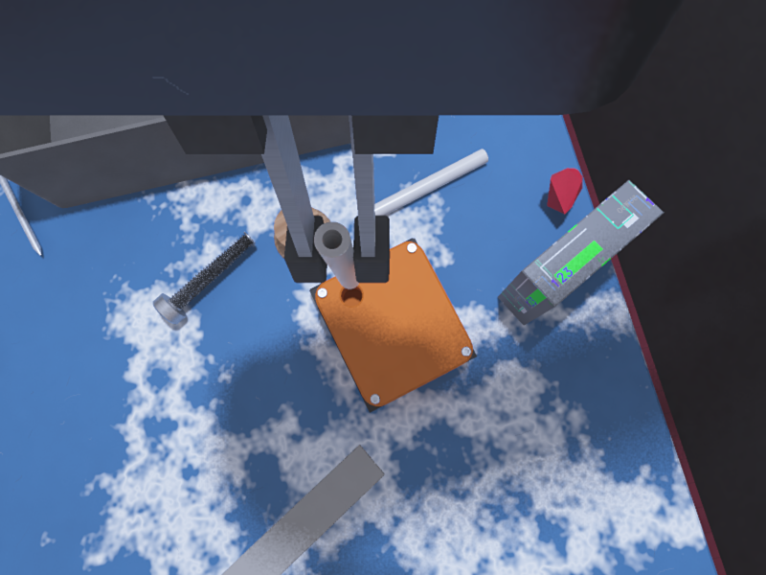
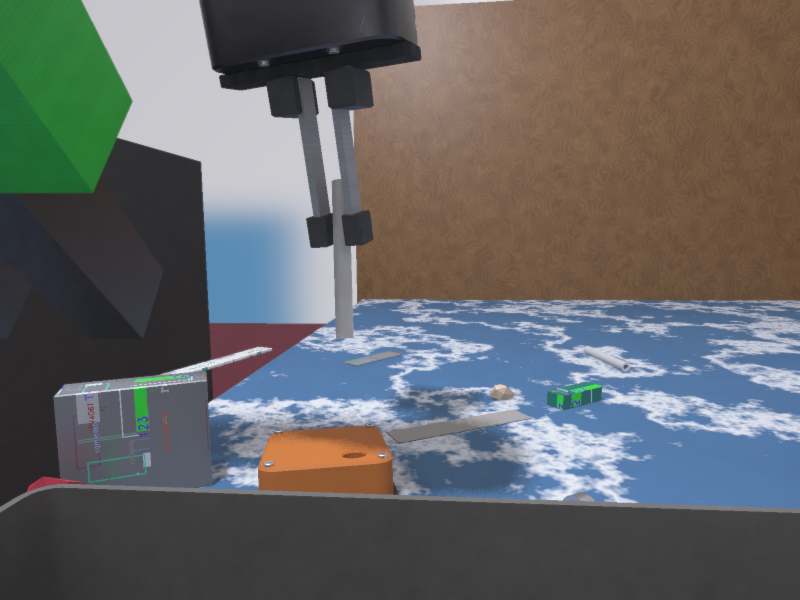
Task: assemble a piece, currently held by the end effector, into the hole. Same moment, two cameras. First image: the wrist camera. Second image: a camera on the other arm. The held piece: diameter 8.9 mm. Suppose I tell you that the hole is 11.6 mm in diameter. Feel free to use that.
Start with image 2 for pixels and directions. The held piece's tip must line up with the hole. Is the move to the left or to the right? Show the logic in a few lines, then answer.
Tip at [344, 337], hole at [353, 454]
Gap along the axis ≈ 58.6 mm
Pushed straight in, it lands at [348, 454]
Its miss has a component of 5.9 px to the left
Scale that way ≈ 2.0 px/mm
Offset = 5.9 / 2.0 = 3.0 mm
Answer: right
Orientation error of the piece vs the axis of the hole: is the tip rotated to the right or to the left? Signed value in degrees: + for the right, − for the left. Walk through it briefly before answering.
Tip at [344, 337]
50 mm back along its center line: [342, 239]
If it were straight, that would be at [341, 239]
The difference has a component of 0.1 px to the right
At about 1.99 px/mm, that's 0.1 / 1.99 = 0.1 mm
Its rear end leans asin(0.1 / 50) = 0° that way
Answer: 0
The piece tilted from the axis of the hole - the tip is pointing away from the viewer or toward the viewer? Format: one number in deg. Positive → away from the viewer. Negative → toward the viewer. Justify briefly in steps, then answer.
If it were straight, the piece would be seen about 86° from end-on
It's seen about 87° from end-on
Its rear end leans 87 - 86 = 1° away from the viewer, so its tip points toward the viewer
Answer: -1
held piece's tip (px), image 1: [349, 278]
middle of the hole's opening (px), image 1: [351, 295]
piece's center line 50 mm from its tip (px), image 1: [341, 258]
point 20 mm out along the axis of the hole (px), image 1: [349, 291]
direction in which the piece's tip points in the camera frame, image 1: [-0.02, 0.10, 0.99]
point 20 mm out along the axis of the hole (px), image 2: [352, 414]
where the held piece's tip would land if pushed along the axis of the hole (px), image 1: [356, 293]
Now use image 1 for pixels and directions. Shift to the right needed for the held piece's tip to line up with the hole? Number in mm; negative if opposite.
-2.7
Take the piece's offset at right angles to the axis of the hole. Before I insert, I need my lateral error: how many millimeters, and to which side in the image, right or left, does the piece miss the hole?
2.7 mm, right
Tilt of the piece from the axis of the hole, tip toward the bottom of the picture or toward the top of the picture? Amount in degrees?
up, 1 degree
